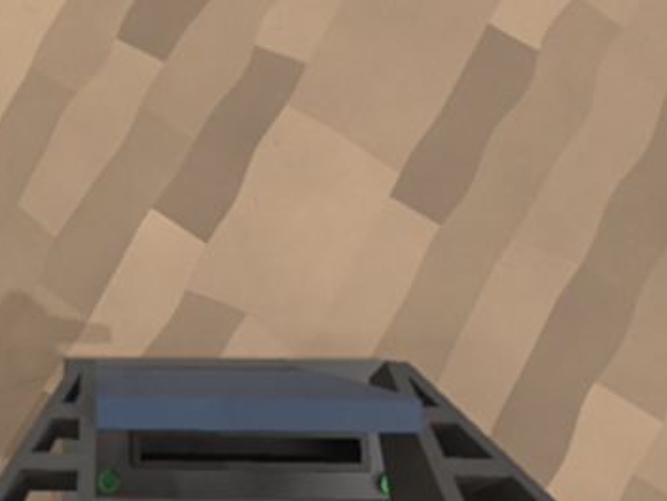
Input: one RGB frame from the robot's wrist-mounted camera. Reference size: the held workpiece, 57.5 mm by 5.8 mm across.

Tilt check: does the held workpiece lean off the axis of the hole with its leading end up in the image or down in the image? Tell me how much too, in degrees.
up, 7°
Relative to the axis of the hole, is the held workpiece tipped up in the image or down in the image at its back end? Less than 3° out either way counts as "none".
down
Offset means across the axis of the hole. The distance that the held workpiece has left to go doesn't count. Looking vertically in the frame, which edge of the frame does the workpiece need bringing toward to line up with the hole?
The bottom edge
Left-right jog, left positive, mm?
-12.2 mm
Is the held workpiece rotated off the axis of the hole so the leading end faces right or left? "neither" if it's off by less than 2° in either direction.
neither
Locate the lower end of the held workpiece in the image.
[208, 381]
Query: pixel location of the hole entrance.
[250, 449]
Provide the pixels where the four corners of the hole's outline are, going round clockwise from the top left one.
[140, 435], [360, 437], [362, 464], [140, 461]
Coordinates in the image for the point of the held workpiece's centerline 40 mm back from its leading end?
[252, 411]
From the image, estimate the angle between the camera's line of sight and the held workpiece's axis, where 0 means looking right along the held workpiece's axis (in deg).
14°
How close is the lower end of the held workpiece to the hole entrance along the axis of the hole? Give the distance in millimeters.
8.6 mm
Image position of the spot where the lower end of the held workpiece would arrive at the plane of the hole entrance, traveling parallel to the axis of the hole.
[201, 381]
